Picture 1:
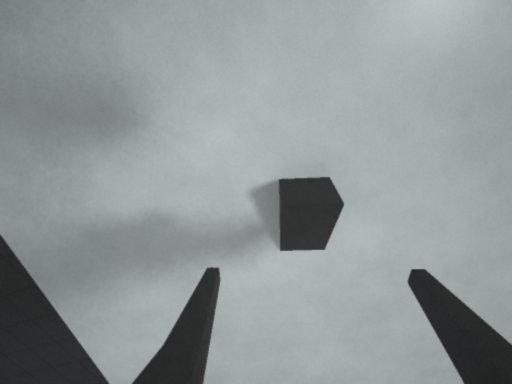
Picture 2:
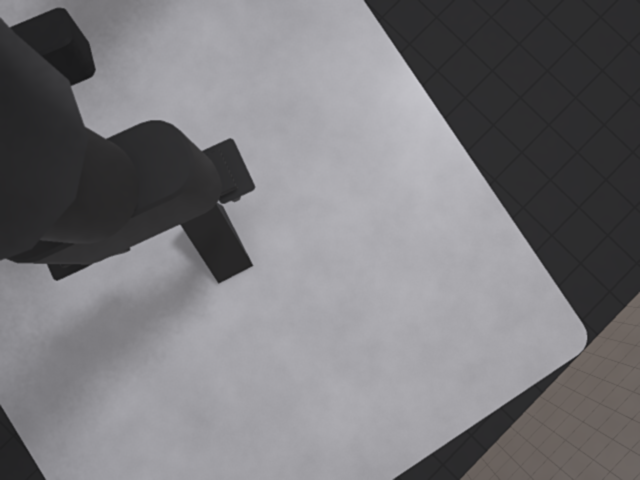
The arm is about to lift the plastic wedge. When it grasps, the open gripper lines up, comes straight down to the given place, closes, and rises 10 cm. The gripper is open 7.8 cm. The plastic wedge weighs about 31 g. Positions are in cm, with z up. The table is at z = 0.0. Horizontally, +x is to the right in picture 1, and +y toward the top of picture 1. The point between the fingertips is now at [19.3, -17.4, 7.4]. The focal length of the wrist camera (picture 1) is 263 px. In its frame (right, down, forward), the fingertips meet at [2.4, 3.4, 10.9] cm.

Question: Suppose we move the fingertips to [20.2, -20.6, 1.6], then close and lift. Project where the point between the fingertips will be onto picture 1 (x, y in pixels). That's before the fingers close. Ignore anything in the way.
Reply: [308, 246]

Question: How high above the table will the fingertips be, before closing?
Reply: 1.6 cm

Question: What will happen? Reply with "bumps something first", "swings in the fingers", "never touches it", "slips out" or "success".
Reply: never touches it

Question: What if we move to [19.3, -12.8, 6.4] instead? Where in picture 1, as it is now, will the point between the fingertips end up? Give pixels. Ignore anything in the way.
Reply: [321, 161]

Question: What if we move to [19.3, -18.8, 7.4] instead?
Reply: [310, 298]
